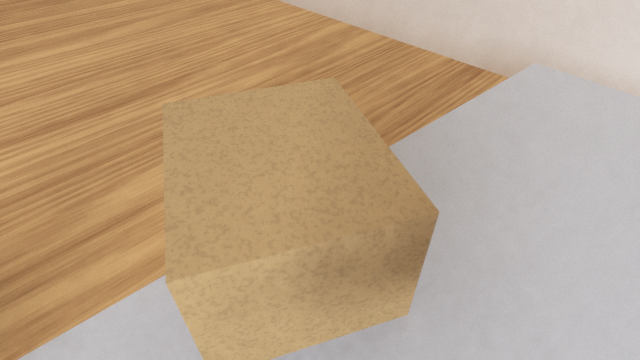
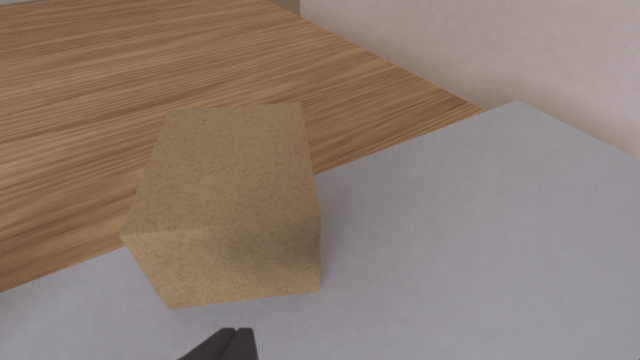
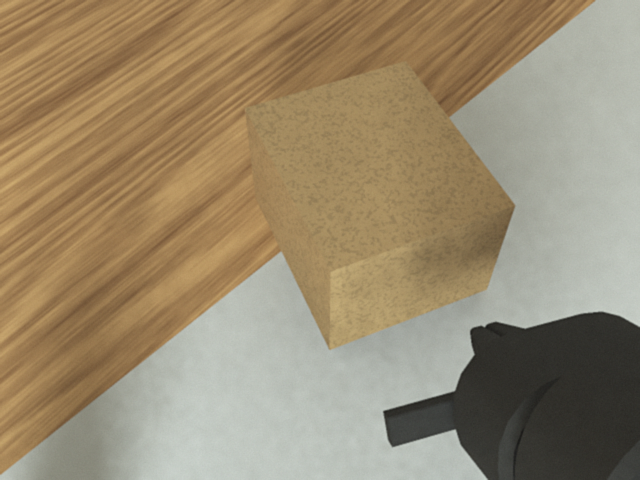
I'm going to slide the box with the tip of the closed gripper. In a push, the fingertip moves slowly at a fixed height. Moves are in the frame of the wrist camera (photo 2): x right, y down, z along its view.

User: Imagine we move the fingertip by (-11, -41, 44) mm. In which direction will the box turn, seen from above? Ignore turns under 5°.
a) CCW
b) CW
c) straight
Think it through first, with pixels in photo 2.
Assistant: The push goes from (237, 338) to (236, 220).
In photo 2, it goes mostly up.
The center of mass is at (240, 196). Projected to the push's height, it's at (235, 174).
The push's line passes through the center of mass.
Pushing up, through the center of mass, slides it with almost no turn.
Answer: c
